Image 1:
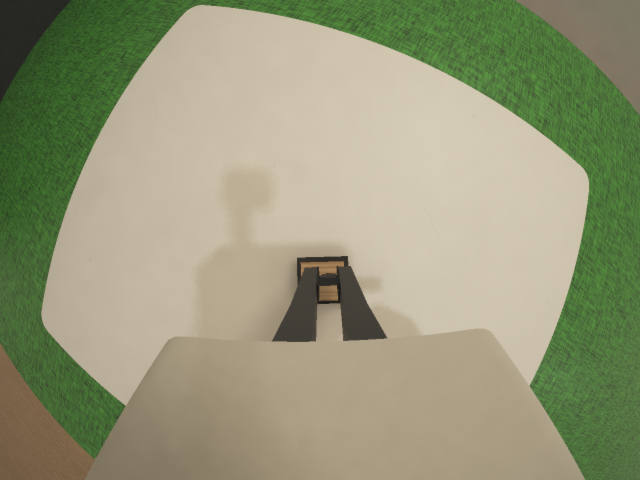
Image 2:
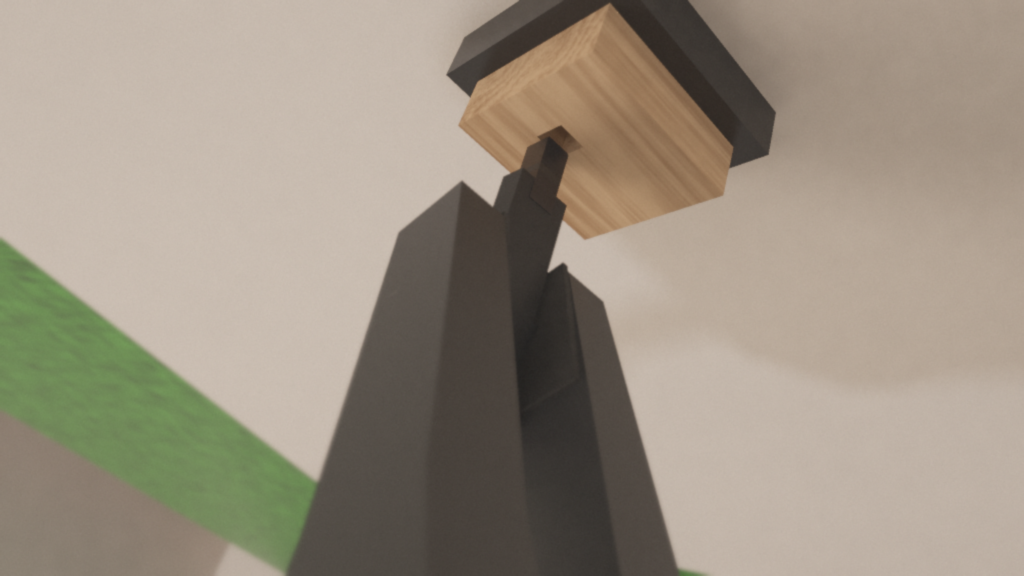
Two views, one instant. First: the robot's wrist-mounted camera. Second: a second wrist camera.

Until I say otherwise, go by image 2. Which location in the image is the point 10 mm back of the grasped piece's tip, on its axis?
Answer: [529, 210]
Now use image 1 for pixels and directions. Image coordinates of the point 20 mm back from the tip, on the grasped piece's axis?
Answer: [328, 278]
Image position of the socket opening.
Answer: [329, 279]
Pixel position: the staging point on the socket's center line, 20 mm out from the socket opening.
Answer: [330, 281]
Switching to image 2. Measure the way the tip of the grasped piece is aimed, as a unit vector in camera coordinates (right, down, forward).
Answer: [0.26, -0.83, 0.49]
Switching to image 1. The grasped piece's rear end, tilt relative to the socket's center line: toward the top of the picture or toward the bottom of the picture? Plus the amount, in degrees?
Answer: 1° down
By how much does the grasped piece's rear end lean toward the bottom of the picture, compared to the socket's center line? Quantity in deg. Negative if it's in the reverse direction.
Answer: 1
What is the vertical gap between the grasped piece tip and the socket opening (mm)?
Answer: 0
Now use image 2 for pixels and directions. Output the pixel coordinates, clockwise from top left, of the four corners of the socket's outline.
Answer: [536, 136], [561, 124], [583, 147], [558, 157]
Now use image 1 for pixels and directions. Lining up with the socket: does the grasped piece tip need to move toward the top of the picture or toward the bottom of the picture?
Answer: Down
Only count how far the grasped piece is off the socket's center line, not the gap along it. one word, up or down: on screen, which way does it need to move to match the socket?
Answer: down
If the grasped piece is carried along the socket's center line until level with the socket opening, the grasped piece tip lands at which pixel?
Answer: [329, 275]
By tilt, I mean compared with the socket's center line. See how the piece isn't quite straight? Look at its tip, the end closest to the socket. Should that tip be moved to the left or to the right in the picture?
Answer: Left
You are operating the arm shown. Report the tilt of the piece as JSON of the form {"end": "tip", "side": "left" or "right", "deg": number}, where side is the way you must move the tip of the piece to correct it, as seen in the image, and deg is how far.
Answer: {"end": "tip", "side": "left", "deg": 2}
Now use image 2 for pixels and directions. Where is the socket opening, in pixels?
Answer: [559, 141]
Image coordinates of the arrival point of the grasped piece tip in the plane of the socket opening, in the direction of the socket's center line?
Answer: [549, 147]
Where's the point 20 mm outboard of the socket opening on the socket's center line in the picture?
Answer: [513, 270]
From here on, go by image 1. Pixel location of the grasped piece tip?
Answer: [329, 275]
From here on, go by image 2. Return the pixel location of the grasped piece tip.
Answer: [548, 148]
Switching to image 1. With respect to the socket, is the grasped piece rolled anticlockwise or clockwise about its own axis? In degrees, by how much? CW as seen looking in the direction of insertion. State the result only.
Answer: 0°
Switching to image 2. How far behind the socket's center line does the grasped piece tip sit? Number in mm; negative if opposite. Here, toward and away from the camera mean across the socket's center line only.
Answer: 2
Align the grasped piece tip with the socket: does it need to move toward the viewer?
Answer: Yes
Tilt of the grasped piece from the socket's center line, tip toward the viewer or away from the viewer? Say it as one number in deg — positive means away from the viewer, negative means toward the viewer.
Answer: 0
